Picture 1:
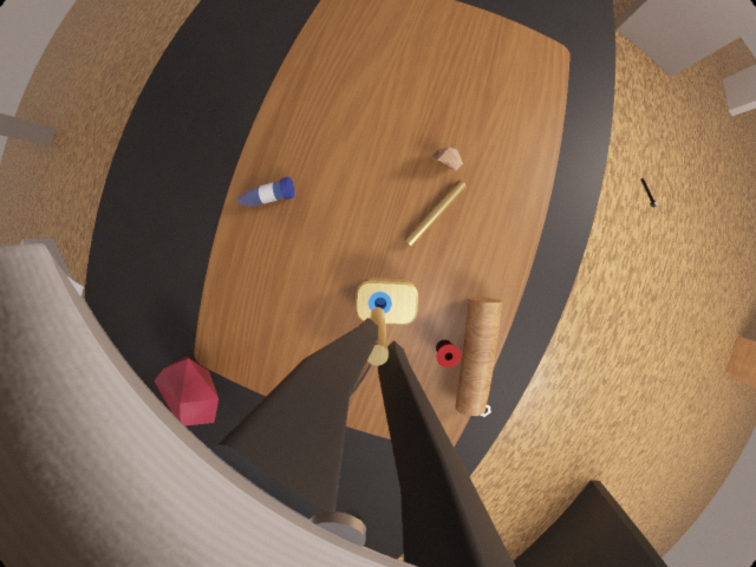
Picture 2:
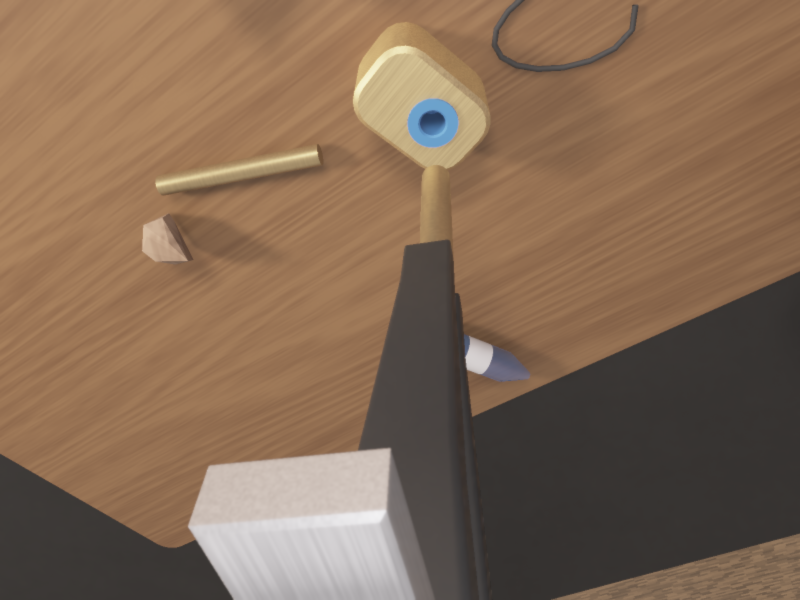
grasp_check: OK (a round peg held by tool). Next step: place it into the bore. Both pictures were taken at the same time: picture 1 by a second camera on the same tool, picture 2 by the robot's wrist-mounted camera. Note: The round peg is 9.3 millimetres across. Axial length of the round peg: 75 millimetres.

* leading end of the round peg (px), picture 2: (435, 177)
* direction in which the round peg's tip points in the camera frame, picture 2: [0.04, -0.60, 0.80]

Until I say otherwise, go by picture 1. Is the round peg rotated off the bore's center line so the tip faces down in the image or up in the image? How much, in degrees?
up, 1°

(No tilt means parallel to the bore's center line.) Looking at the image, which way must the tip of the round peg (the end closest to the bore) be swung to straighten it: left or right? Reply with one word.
right

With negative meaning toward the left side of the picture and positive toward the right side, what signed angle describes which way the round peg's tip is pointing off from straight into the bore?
-3°
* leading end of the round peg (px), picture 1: (377, 314)
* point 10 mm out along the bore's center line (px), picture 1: (379, 305)
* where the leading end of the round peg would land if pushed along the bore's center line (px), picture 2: (433, 124)
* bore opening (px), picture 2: (432, 124)
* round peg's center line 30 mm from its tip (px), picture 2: (436, 223)
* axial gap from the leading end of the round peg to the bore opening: 41.4 mm
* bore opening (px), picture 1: (380, 303)
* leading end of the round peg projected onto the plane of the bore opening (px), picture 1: (380, 303)
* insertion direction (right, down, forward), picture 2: [0.02, -0.63, 0.77]
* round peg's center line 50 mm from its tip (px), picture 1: (377, 337)

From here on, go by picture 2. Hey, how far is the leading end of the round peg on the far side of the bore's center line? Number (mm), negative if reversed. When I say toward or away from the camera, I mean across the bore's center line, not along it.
0.1
